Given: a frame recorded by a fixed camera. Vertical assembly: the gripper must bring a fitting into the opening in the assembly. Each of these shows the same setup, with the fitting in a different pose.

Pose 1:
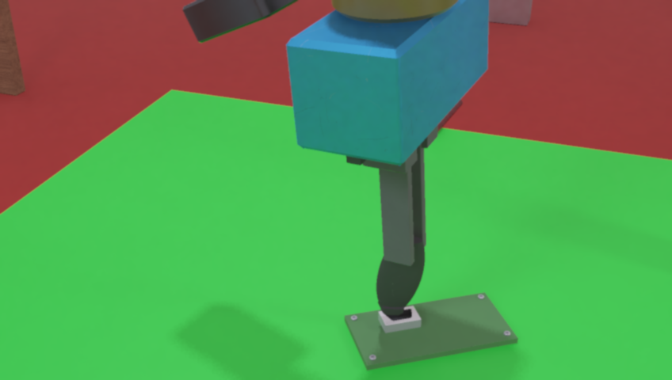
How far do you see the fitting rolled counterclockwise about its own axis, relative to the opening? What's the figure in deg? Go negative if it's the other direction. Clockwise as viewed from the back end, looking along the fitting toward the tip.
-14
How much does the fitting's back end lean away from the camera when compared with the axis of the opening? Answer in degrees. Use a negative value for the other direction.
-18
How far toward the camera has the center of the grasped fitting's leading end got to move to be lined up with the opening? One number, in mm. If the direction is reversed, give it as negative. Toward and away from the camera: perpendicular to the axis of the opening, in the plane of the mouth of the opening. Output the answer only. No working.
-3.7
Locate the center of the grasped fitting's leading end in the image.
(391, 310)
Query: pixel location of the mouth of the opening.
(399, 315)
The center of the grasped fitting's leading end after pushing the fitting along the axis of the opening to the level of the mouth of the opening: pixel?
(390, 317)

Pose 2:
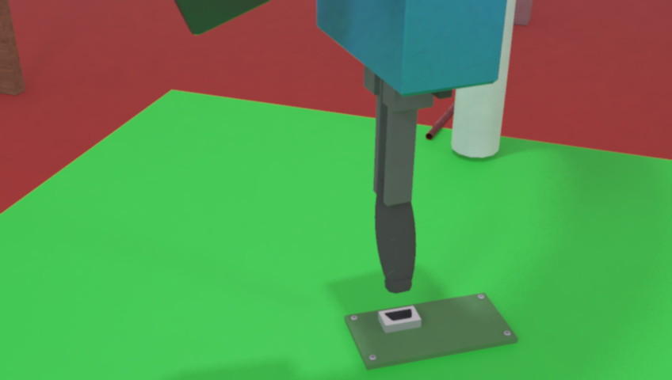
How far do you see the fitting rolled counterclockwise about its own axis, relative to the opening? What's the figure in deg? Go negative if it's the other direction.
+7
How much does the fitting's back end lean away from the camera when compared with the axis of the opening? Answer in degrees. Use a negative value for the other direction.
+19
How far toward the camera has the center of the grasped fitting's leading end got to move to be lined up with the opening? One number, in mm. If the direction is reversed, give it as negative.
-0.1
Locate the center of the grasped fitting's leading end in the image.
(400, 290)
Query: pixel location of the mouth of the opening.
(399, 315)
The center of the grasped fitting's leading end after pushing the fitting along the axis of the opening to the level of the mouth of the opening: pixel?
(399, 315)

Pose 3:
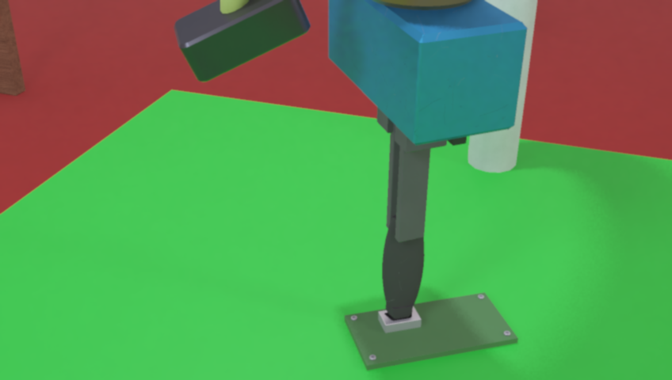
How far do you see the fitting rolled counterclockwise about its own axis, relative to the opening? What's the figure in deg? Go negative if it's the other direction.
-1
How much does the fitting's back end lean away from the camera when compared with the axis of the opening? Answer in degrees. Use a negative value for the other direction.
+3
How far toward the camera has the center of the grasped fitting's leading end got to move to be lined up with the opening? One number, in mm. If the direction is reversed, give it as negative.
-2.0
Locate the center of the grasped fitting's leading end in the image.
(400, 314)
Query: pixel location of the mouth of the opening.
(399, 315)
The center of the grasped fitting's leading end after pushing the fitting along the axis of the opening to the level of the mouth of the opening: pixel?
(400, 316)

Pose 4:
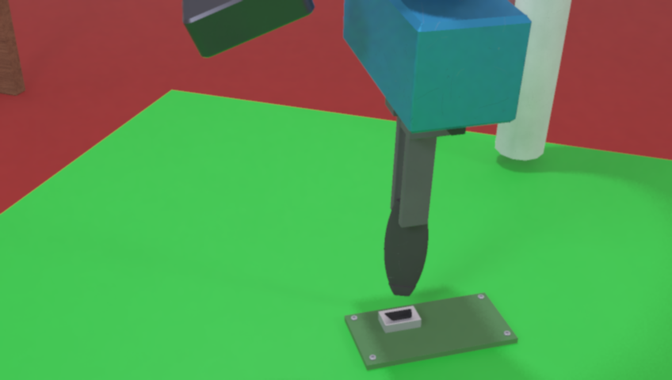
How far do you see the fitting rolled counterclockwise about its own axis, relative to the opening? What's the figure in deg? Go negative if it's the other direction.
-22
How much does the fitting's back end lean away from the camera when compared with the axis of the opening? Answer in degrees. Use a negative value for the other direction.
-4
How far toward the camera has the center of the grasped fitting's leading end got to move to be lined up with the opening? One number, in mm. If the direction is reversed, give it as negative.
+11.7
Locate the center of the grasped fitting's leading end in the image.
(401, 292)
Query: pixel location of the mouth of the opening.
(399, 315)
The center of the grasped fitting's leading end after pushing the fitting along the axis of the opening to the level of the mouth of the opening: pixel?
(401, 304)

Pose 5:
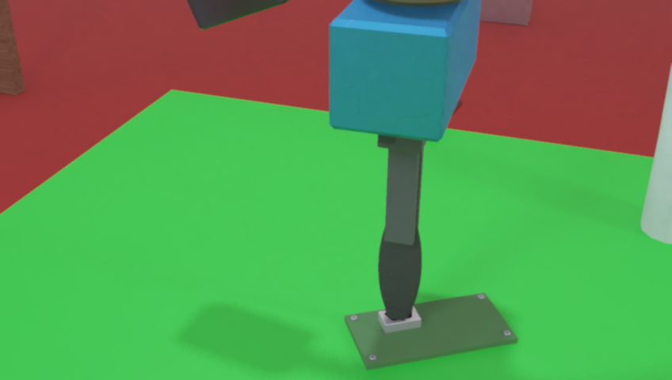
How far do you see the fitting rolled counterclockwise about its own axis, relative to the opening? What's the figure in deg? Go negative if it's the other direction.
-32
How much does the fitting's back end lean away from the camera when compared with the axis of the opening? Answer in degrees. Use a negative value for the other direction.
0
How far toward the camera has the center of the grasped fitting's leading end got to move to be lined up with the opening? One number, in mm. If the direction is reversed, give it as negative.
-4.4
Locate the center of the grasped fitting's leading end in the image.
(397, 316)
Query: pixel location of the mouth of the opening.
(399, 315)
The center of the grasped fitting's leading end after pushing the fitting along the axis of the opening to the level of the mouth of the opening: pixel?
(397, 318)

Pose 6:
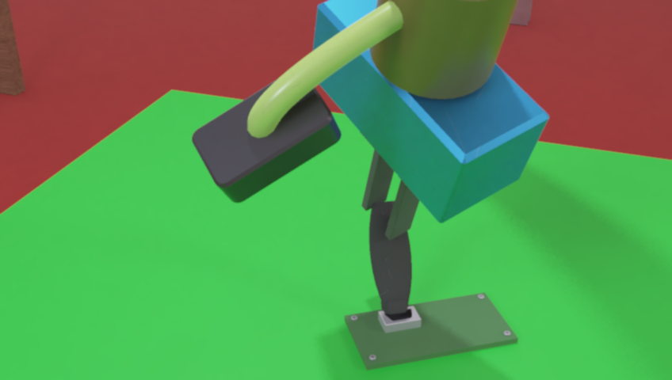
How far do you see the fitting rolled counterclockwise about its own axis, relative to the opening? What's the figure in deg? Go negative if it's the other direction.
-3
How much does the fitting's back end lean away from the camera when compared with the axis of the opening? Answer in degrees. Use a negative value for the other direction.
+30
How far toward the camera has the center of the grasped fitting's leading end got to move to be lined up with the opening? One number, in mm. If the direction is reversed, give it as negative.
-0.3
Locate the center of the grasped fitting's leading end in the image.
(396, 312)
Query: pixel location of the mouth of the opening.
(399, 315)
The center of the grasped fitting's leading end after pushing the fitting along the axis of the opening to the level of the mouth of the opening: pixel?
(396, 315)

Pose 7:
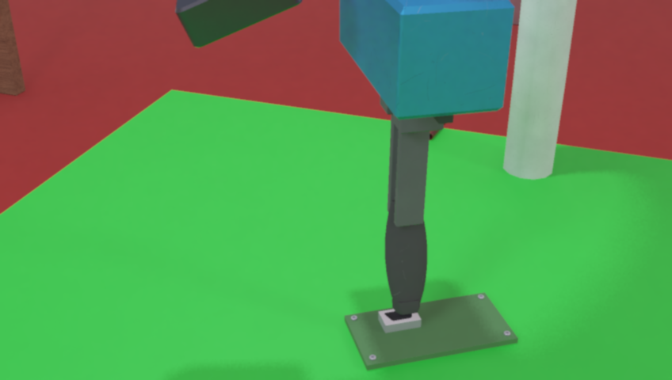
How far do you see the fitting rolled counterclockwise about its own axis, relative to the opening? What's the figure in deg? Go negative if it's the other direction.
-2
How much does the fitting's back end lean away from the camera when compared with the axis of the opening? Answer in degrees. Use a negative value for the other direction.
+17
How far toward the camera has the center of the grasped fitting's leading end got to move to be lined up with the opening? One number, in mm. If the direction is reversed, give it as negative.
-11.9
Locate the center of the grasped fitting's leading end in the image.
(407, 312)
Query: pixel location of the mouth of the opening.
(399, 315)
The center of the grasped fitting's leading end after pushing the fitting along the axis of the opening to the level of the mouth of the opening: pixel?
(407, 326)

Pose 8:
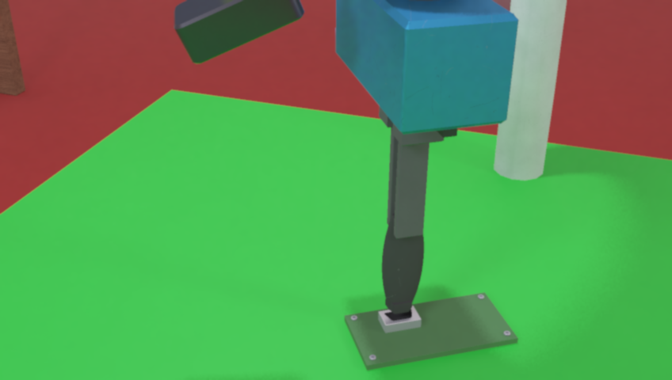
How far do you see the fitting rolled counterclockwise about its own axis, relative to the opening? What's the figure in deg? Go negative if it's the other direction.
0
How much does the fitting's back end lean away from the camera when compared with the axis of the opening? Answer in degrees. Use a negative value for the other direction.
0
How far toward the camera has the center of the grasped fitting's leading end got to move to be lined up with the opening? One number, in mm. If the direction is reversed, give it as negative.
0.0
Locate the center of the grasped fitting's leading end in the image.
(400, 309)
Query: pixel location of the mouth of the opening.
(399, 315)
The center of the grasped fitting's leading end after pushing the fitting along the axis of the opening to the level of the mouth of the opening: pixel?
(399, 315)
